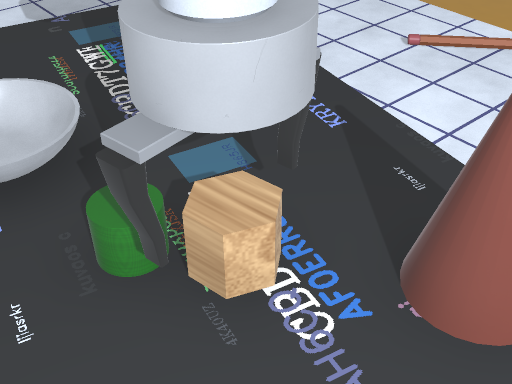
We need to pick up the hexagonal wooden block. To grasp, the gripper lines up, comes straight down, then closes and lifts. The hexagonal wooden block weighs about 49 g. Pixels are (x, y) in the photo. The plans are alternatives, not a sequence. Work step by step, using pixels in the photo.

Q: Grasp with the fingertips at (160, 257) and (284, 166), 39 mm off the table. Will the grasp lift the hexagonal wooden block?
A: Way in: clear.
The fingers overlap it by 4 mm from their tips.
Width at the pads: 46 mm
Once gripped, the pads press on it head-on.
Weight: about 49 g
Center of mass: (234, 233), 2 mm horizontally from the middle of where it's gripped
The pads can hold that.
Answer: Yes

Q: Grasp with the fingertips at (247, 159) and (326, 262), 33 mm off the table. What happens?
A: Way in: clear.
The fingers overlap it by 10 mm from their tips.
They only catch its edge, so the first finger pushes it aside.
Answer: A finger catches its edge, and pushes it aside.

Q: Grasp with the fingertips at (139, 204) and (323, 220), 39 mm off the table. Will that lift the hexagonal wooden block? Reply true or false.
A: Way in: clear.
The fingers overlap it by 5 mm from their tips.
Width at the pads: 46 mm
Once gripped, the pads press on it head-on.
Weight: about 49 g
Center of mass: (234, 233), 3 mm horizontally from the middle of where it's gripped
The pads can hold that.
Answer: true

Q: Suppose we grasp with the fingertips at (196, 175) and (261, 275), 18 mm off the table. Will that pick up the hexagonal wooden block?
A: Way in: clear.
The fingers overlap it by 26 mm from their tips.
Width at the pads: 46 mm
Once gripped, the pads press on it head-on.
Weight: about 49 g
Center of mass: (234, 233), 2 mm horizontally from the middle of where it's gripped
The pads can hold that.
Answer: Yes

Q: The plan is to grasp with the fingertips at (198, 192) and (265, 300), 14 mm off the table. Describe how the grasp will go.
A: Way in: clear.
The fingers overlap it by 29 mm from their tips.
Width at the pads: 47 mm
Once gripped, the pads press on it head-on.
Weight: about 49 g
Center of mass: (234, 233), 2 mm horizontally from the middle of where it's gripped
The pads can hold that.
Answer: It's held firmly, and lifts cleanly.
